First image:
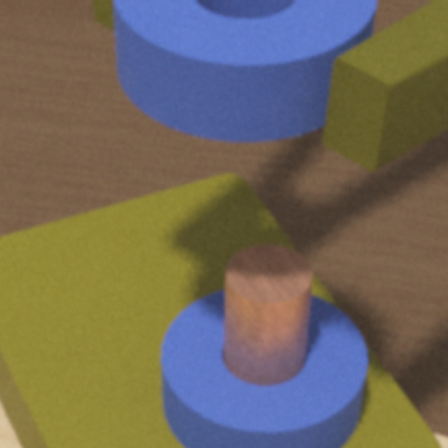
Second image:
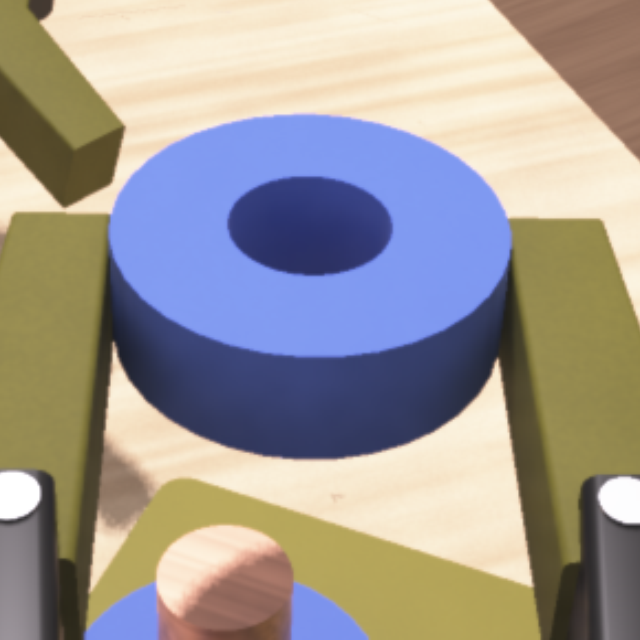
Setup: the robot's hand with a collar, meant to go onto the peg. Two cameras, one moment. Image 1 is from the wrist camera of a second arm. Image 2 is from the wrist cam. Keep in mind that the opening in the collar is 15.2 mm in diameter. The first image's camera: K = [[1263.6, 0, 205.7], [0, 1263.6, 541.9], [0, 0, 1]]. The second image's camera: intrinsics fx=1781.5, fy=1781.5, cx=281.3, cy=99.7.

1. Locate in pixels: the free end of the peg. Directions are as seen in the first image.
[269, 273]
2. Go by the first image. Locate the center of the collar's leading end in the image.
[242, 66]
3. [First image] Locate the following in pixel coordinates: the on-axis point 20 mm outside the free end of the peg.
[275, 173]
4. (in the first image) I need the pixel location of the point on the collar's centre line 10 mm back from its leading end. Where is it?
[244, 2]
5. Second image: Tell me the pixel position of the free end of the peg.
[225, 576]
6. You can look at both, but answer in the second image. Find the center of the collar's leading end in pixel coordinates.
[306, 325]
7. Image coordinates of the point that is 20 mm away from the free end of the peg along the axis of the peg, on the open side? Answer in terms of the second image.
[225, 437]
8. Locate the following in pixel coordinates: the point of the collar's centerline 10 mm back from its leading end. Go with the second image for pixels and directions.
[309, 241]
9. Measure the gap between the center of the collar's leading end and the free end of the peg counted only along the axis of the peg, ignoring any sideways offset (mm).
34.8 mm
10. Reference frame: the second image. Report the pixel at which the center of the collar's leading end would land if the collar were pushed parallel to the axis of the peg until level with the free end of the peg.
[296, 578]
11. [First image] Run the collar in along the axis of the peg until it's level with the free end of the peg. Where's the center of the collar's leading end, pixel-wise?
[236, 251]
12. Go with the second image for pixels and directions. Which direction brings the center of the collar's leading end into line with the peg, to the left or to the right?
Left
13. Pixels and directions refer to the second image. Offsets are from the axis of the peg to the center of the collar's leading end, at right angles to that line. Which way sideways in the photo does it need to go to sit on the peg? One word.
left
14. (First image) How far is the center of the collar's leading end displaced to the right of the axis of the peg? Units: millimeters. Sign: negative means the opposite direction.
-5.7
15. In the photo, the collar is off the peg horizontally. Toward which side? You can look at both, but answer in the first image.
The left side
